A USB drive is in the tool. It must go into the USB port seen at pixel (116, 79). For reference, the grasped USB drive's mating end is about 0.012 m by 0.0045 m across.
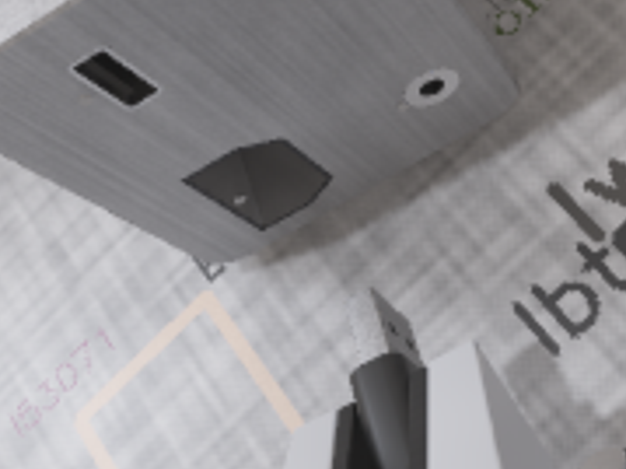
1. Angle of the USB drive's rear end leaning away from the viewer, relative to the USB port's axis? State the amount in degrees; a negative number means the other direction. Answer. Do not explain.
-9
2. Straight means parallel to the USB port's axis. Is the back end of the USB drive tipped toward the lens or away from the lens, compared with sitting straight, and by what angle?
Toward the lens, 9°
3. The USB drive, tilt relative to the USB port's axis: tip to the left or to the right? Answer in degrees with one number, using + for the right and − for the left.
3
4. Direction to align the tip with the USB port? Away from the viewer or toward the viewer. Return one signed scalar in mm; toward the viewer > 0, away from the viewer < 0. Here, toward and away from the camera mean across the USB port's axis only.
19.1
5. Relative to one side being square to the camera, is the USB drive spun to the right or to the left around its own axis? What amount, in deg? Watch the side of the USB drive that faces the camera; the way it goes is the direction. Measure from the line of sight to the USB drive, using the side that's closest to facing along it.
left, 19°
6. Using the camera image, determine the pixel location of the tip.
(376, 310)
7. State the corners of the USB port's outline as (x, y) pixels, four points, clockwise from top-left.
(71, 68), (102, 49), (159, 90), (130, 107)
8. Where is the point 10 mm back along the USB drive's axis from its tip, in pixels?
(395, 371)
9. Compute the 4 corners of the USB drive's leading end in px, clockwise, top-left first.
(341, 299), (370, 284), (410, 320), (382, 335)
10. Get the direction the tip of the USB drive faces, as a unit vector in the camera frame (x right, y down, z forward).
[-0.26, -0.78, 0.57]
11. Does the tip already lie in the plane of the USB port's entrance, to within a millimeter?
no
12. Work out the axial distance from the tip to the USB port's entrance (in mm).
35.1 mm
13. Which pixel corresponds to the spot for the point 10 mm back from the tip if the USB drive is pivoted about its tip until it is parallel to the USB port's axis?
(400, 374)
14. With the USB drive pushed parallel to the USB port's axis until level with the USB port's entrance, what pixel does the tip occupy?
(303, 109)
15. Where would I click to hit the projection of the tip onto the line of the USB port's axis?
(181, 305)
